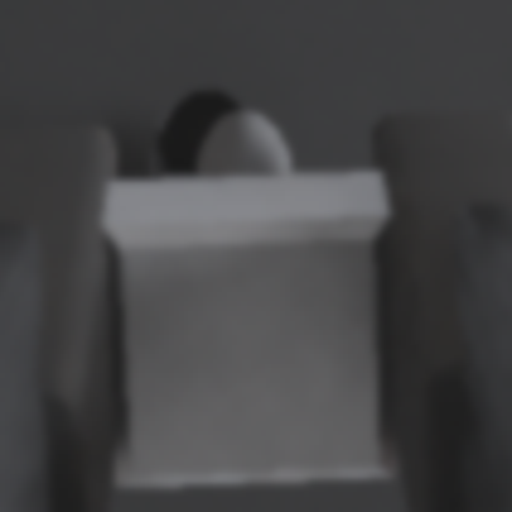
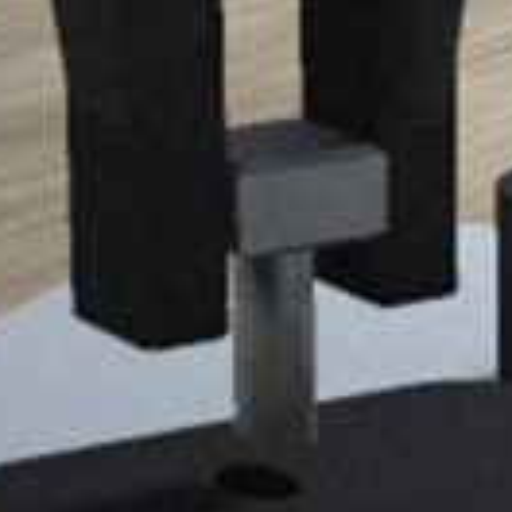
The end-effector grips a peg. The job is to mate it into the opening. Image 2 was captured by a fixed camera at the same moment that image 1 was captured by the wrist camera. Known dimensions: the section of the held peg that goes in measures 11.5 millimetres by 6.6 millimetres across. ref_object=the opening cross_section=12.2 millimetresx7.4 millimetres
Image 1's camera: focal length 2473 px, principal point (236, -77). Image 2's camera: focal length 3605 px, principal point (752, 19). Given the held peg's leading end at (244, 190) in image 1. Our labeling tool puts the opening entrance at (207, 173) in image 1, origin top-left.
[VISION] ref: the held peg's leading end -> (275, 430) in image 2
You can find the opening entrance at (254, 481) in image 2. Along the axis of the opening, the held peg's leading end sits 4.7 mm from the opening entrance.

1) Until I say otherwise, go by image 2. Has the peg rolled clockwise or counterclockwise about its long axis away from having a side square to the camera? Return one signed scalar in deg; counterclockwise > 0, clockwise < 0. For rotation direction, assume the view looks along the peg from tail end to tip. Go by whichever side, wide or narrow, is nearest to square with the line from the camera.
30
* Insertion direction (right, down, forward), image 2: [-0.01, 0.98, 0.20]
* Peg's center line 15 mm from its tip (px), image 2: (272, 284)
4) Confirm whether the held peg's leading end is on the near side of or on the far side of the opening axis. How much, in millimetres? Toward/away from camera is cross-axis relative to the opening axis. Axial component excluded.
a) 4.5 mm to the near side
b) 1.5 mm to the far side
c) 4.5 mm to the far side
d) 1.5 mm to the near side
b
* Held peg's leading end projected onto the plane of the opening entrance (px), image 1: (244, 169)
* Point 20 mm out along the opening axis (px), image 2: (250, 285)
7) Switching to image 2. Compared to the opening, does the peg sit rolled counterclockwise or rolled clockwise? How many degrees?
Counterclockwise, 1 deg
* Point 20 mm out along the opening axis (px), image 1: (206, 275)
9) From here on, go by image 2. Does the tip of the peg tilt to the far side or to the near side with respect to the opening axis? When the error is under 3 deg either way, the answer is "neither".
neither
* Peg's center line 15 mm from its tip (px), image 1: (247, 268)
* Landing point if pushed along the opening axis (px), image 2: (276, 475)
